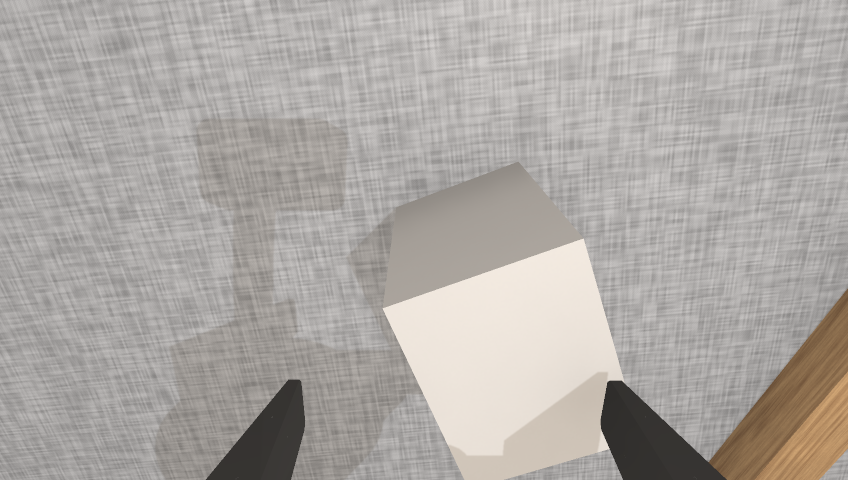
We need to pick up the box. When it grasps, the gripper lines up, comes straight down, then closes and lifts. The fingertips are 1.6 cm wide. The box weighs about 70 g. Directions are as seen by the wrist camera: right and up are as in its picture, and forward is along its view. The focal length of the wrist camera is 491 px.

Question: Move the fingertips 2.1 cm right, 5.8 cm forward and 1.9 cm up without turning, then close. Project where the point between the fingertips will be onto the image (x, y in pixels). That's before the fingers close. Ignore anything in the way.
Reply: [500, 301]

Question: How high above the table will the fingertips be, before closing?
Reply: 2.5 cm

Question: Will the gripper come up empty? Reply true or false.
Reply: false
